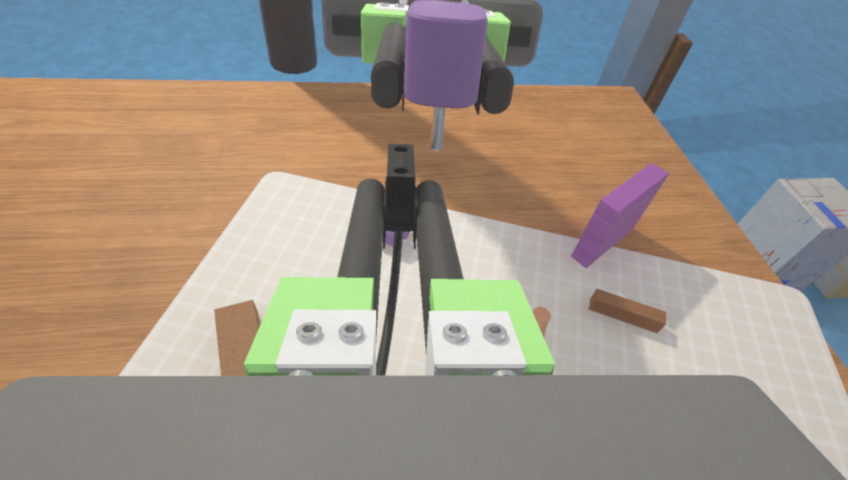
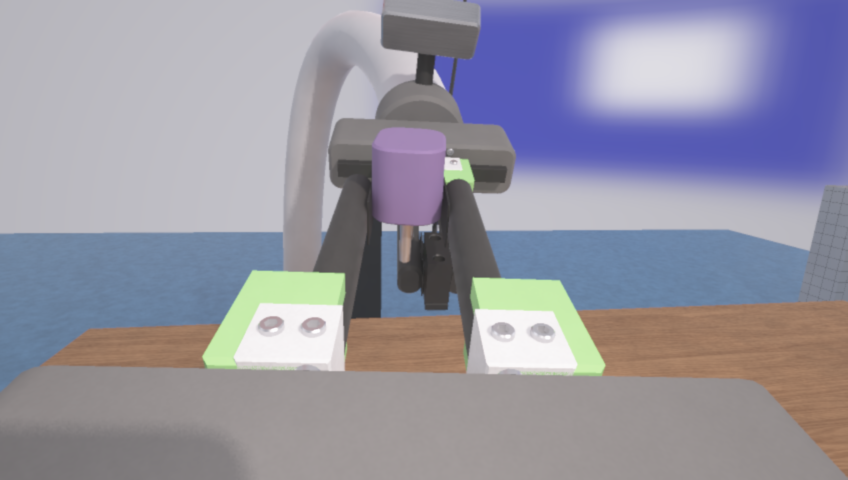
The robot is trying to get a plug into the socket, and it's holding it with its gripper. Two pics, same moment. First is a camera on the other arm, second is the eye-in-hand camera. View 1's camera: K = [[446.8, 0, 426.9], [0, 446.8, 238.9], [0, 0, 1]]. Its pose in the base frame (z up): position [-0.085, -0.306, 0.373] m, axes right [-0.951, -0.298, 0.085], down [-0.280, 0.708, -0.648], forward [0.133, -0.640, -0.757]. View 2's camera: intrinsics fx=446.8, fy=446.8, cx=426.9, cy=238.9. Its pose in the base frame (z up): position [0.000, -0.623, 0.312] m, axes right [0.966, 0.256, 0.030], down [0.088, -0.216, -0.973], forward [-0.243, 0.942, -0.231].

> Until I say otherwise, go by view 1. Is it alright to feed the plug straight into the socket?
Not yet. Twist the plug 6° counterclockwise, as seen from its rear end. Shift the plug 13.5 mm left and 11.4 mm towards the camera. Then guide it straight in.
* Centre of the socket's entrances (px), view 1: (400, 159)
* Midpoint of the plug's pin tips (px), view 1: (436, 138)
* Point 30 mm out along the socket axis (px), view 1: (403, 79)
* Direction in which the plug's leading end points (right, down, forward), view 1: [-0.07, 0.81, 0.59]
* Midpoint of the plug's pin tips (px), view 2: (406, 249)
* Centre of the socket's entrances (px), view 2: (437, 247)
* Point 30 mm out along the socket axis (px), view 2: (442, 183)
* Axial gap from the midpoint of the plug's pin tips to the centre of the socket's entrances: 4.5 mm
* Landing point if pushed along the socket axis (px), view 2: (406, 258)
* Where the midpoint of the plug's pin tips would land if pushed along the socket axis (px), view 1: (435, 149)
